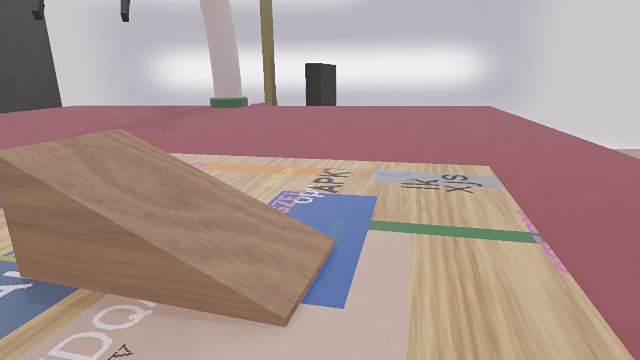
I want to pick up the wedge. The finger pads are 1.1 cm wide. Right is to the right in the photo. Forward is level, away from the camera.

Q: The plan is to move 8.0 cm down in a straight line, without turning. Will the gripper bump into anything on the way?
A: No
